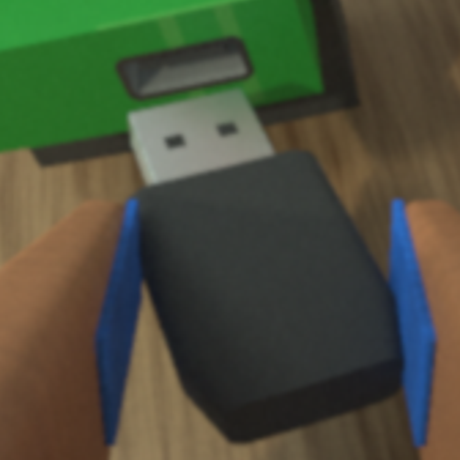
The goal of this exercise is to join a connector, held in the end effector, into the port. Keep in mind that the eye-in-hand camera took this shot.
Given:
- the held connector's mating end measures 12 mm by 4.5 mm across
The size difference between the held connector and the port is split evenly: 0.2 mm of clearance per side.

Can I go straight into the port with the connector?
No. Swing the connector's back end 15.9° left and 6.2° to the far side, pivoting on its tip. Twist it 13.9° counterclockwise, as seen from its back end. Then guide it straight in.
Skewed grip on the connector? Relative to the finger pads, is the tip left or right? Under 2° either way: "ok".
left
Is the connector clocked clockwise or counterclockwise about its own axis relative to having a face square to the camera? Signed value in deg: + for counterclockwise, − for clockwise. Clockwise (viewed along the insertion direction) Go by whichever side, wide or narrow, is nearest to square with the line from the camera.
-13.7
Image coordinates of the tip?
[186, 115]
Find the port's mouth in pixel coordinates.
[184, 69]
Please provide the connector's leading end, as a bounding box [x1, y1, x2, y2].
[127, 86, 242, 144]
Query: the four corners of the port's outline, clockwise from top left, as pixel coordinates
[121, 64], [234, 41], [246, 73], [136, 95]
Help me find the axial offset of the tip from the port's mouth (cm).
0.7 cm
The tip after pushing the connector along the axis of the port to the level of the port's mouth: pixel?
[186, 69]
